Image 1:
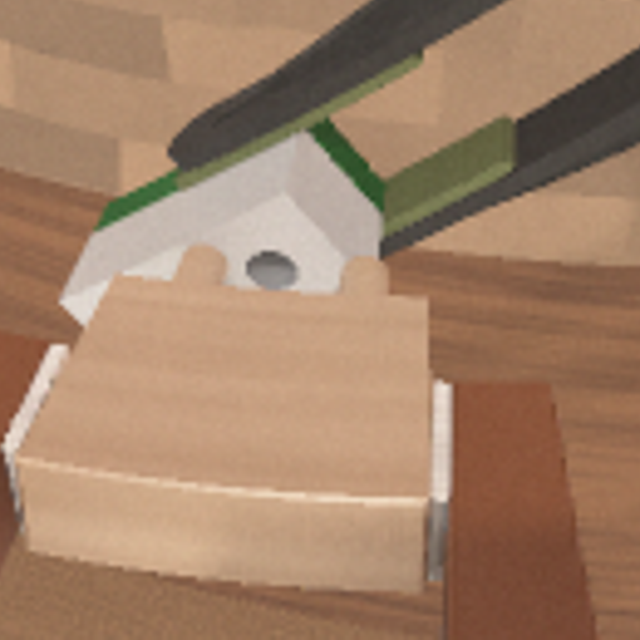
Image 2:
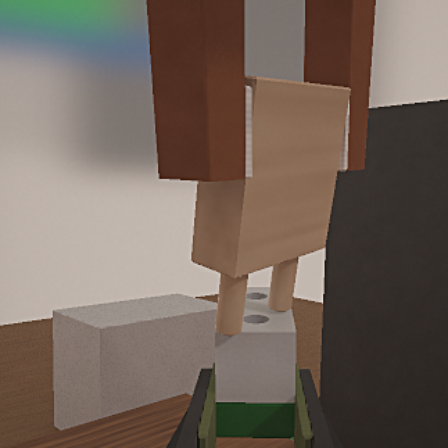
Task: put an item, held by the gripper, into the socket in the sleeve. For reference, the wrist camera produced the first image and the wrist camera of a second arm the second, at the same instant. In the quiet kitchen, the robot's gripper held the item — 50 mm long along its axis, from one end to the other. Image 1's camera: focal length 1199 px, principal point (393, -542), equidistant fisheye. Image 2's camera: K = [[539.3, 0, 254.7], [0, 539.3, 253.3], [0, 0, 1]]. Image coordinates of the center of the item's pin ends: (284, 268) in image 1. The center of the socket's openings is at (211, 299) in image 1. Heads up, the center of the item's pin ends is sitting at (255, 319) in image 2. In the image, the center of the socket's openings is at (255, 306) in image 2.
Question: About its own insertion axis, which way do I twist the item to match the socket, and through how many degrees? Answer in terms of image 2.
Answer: Counterclockwise, through 37.3 degrees.
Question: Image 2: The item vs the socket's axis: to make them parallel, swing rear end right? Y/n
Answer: no
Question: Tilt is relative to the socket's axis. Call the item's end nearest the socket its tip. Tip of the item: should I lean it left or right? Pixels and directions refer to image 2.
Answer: Right.
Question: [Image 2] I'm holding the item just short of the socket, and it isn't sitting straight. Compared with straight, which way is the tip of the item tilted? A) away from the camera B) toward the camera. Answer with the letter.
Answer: A
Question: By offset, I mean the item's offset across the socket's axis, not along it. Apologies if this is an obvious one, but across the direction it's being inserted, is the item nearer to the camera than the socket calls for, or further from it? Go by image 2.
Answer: nearer
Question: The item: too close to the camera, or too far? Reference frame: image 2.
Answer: Too close
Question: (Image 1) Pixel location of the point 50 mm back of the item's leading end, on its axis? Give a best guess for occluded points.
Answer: (219, 536)
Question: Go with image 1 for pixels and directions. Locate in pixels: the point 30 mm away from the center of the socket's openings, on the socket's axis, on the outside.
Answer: (158, 468)
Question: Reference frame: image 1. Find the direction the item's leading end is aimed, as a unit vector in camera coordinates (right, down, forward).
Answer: [0.02, 0.18, 0.98]
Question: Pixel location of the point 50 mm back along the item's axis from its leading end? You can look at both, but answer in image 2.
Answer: (285, 81)
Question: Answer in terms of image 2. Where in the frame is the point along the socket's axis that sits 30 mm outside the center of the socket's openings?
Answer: (256, 180)
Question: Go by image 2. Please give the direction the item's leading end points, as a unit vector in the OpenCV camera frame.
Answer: [-0.11, 0.94, 0.31]
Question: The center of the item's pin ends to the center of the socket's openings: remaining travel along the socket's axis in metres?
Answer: 0.0007 m
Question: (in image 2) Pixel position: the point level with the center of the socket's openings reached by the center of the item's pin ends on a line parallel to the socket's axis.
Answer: (255, 322)
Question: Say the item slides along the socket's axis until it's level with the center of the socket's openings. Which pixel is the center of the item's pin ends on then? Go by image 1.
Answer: (285, 265)
